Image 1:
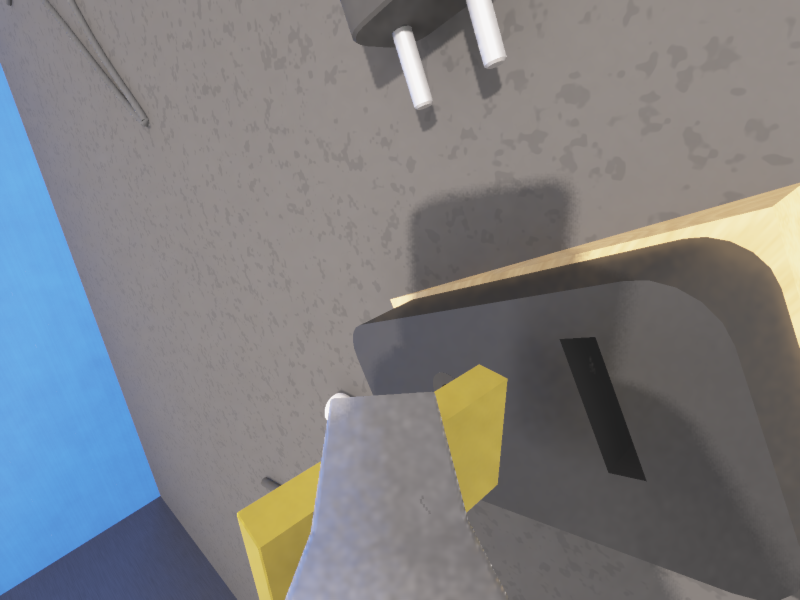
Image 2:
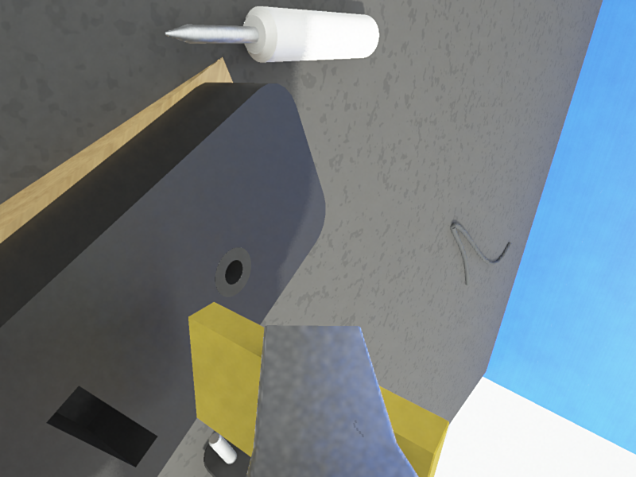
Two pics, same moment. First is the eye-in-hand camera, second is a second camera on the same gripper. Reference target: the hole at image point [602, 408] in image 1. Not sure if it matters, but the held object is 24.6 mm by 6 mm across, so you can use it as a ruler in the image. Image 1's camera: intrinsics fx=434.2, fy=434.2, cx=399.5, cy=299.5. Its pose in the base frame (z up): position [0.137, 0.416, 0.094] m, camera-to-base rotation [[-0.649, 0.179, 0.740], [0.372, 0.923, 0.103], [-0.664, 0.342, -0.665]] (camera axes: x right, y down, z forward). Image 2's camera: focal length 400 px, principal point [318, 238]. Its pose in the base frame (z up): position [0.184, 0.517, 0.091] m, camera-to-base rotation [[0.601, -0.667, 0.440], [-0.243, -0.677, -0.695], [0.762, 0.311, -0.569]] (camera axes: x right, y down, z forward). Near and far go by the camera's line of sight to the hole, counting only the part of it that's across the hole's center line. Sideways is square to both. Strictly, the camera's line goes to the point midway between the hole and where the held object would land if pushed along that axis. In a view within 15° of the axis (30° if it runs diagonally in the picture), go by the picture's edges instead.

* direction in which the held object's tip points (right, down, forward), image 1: [0.75, -0.30, 0.59]
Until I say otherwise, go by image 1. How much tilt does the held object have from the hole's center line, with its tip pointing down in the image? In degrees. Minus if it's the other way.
+1
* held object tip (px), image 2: [204, 361]
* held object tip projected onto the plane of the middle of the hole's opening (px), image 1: [518, 402]
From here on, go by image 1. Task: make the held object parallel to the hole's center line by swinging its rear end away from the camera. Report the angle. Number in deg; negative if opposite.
+4
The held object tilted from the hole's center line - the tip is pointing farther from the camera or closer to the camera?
farther
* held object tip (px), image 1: [489, 426]
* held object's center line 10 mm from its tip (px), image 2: [242, 385]
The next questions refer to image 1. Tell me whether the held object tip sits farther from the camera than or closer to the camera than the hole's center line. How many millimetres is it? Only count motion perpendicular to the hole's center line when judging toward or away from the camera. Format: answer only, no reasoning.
farther, 15.0 mm
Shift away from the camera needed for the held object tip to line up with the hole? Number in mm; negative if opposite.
-15.0
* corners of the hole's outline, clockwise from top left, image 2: [78, 385], [158, 436], [135, 467], [46, 422]
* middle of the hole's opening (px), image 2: [110, 430]
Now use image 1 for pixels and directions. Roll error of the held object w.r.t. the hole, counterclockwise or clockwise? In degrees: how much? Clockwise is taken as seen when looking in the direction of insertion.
clockwise, 27°
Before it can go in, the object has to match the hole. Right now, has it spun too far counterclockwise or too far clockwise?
clockwise
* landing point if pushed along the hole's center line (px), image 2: [174, 346]
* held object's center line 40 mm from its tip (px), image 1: [298, 571]
